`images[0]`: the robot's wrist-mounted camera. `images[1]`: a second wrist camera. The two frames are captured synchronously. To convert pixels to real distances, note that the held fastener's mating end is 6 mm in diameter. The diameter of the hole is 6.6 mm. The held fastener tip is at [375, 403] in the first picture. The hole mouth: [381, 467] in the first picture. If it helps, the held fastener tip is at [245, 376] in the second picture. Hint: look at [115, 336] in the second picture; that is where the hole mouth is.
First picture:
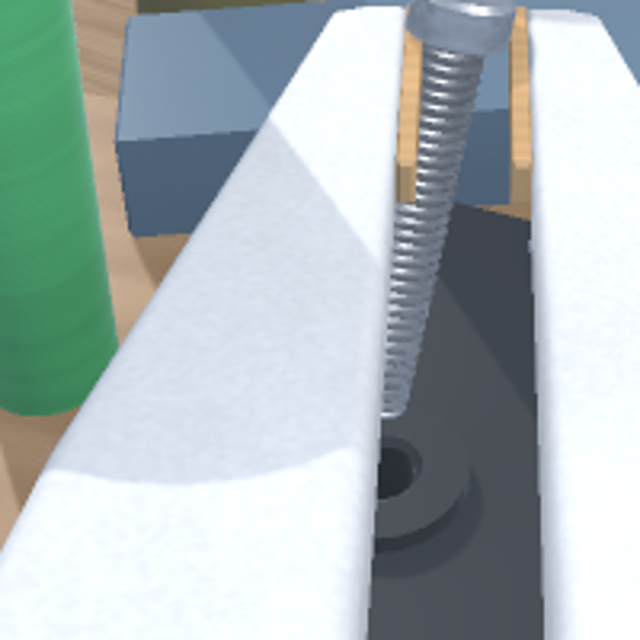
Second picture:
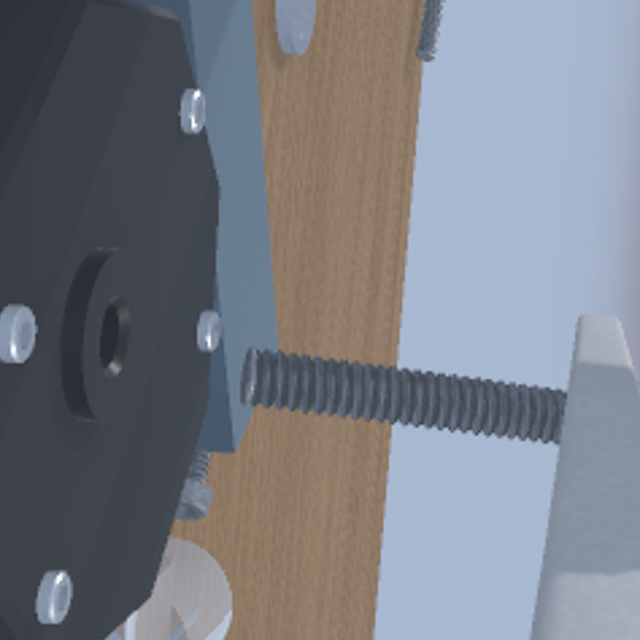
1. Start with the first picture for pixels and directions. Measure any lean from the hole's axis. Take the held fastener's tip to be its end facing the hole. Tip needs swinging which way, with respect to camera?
Away from the camera.
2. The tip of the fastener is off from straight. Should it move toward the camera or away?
away
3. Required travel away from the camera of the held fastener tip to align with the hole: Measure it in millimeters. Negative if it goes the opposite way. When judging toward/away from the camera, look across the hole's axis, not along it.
4.5
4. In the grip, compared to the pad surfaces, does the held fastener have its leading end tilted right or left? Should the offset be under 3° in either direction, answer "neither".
Left
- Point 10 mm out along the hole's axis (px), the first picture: [376, 396]
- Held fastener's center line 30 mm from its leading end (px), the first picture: [440, 107]
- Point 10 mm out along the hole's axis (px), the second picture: [216, 345]
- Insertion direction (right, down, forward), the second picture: [-1.00, -0.09, 0.00]
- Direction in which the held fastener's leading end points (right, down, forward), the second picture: [-0.92, -0.14, -0.37]
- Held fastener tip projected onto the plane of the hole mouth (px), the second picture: [99, 362]
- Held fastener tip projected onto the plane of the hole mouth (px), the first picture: [383, 504]
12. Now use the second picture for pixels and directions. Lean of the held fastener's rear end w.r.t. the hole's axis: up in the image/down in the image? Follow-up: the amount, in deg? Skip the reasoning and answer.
Down, 3°
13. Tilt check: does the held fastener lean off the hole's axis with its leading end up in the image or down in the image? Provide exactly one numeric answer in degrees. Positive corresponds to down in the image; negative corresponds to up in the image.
-3
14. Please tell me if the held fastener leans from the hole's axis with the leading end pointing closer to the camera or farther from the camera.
Closer
